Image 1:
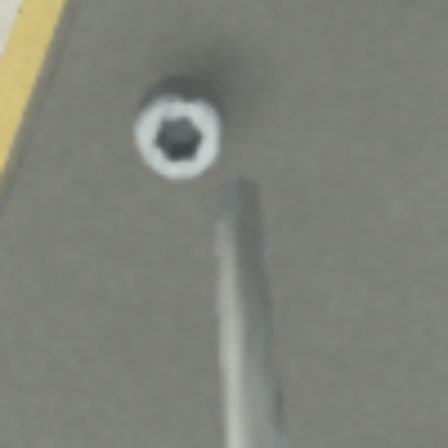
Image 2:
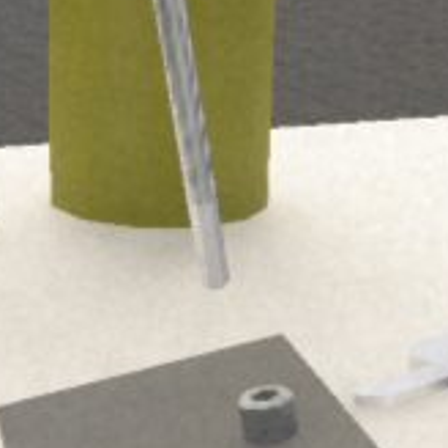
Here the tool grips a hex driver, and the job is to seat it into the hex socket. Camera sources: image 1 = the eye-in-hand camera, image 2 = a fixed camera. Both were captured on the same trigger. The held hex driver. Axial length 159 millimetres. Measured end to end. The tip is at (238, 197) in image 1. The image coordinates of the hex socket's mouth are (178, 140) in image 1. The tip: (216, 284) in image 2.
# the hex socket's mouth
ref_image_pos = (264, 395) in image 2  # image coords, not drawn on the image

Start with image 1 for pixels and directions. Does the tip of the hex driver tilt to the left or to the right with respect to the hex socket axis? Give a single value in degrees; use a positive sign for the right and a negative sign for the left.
-2
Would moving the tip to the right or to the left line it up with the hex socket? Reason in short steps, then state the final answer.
Tip at (238, 197), hex socket at (178, 140)
Gap along the axis ≈ 15.1 mm
Pushed straight in, it lands at (242, 123)
Its miss has a component of 61.6 px to the right
Scale that way ≈ 14.71 px/mm
Offset = 61.6 / 14.71 = 4.2 mm
Answer: left
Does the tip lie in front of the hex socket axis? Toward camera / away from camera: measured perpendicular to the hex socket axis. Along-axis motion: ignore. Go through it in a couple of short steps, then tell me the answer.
Image 1: tip at (238, 197), hex socket at (178, 140)
Image 2: tip at (216, 284), hex socket at (264, 395)
Let g be the gap along the axis, d the offset away from image 1's camera, and s the offset to the right in image 1
s ≈ 4.2 mm
In image 1 it looks 3.1 mm out along the axis: 0.31 g + 0.95 d - 0.03 s = 3.1
In image 2 it looks 12.6 mm out along the axis: 0.92 g + 0.34 d - 0.18 s = 12.6
Solving: g = 15.1 mm, d = -1.5 mm
Answer: yes
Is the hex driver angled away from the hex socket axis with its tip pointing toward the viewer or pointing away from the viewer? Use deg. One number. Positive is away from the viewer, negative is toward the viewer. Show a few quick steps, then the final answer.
Tip at (238, 197)
30 mm back along its center line: (247, 332)
If it were straight, that would be at (228, 378)
The difference has a component of 46.6 px toward the viewer
At about 16.96 px/mm, that's 46.6 / 16.96 = 2.7 mm
Its tail end leans asin(2.7 / 30) = 5° that way, so its tip points away from the viewer
Answer: +5
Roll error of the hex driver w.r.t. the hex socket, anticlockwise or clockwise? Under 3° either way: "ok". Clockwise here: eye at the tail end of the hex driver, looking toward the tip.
anticlockwise
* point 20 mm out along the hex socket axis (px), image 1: (167, 241)
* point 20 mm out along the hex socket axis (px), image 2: (233, 226)
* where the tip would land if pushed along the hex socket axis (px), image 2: (239, 411)
